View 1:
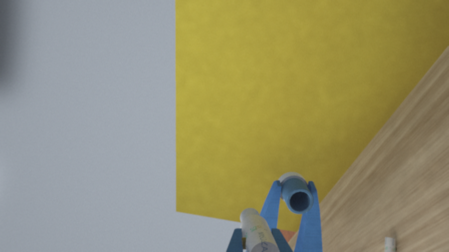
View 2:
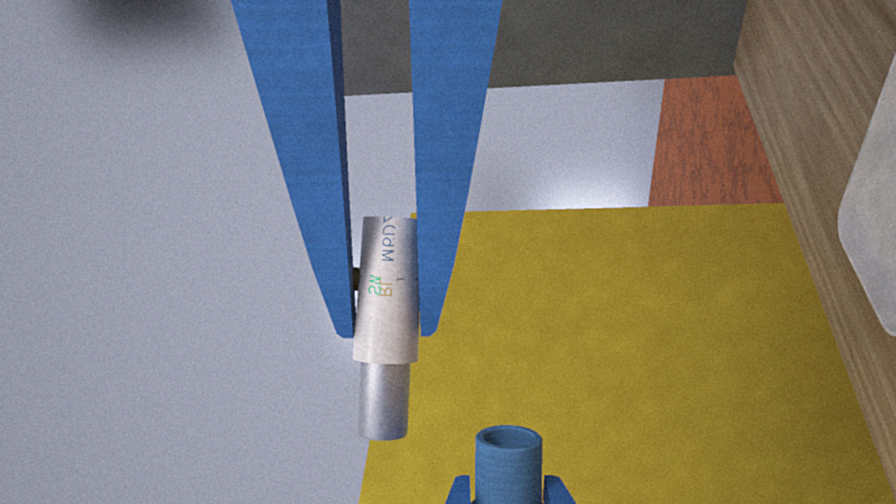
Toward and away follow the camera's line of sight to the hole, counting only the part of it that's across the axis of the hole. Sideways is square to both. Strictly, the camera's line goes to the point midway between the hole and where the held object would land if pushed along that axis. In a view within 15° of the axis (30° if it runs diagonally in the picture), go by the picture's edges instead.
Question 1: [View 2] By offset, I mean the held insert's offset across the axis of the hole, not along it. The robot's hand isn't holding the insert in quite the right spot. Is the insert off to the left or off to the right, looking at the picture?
It's off to the left.
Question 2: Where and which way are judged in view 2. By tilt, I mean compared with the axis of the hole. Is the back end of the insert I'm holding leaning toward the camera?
No.
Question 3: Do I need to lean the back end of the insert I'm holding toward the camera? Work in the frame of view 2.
Yes.
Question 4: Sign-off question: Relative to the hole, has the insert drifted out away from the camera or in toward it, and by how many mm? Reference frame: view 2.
In toward the camera, 8 mm
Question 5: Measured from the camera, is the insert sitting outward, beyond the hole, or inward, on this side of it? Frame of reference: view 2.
Inward
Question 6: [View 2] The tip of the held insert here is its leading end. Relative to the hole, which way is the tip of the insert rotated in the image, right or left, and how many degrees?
Left, 3 degrees
